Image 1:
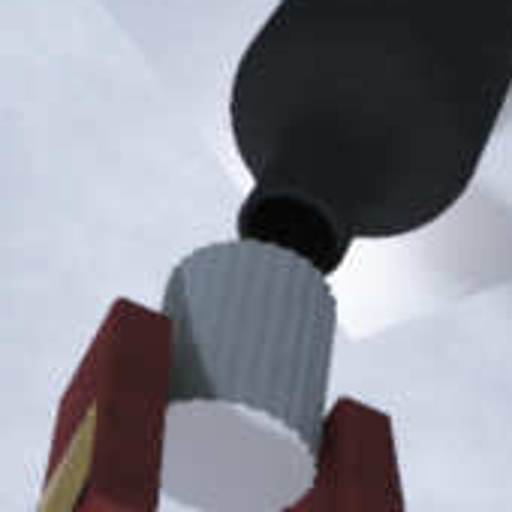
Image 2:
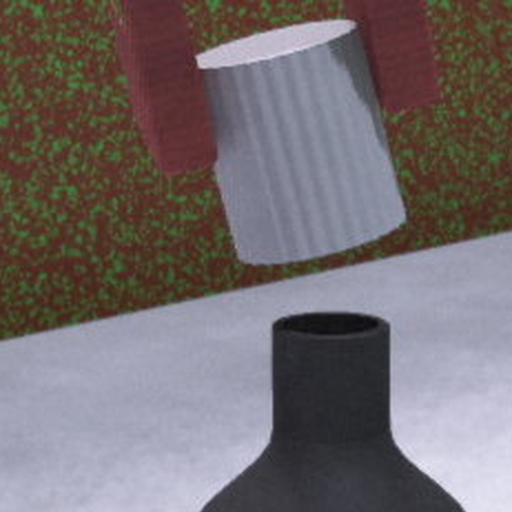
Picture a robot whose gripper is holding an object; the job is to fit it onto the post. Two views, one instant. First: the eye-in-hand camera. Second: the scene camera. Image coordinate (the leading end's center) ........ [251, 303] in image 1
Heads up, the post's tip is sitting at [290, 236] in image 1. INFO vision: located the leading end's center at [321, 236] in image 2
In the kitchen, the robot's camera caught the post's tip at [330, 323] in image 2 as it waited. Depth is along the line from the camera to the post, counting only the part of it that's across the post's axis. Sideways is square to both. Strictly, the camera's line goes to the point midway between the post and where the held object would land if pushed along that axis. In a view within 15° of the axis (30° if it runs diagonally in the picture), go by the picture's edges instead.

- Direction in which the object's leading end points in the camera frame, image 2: [0.22, 0.92, 0.32]
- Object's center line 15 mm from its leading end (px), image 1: [232, 400]
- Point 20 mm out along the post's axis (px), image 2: [329, 156]
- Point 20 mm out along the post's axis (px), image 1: [233, 337]
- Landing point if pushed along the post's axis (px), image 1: [277, 256]
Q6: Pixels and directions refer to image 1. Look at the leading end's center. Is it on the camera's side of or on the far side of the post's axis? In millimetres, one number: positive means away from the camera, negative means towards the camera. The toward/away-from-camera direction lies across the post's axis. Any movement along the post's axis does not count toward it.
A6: 3.7
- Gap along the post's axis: 9.8 mm
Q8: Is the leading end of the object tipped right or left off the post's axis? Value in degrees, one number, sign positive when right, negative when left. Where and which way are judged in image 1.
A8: -13.3
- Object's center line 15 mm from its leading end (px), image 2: [290, 114]
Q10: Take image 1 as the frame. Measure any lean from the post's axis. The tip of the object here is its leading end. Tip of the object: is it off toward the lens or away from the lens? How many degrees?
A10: Toward the lens, 2.6°
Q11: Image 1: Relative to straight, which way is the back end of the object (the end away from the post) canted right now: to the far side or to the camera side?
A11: Far side
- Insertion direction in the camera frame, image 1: [0.34, -0.64, 0.69]
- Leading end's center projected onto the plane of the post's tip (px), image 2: [322, 317]
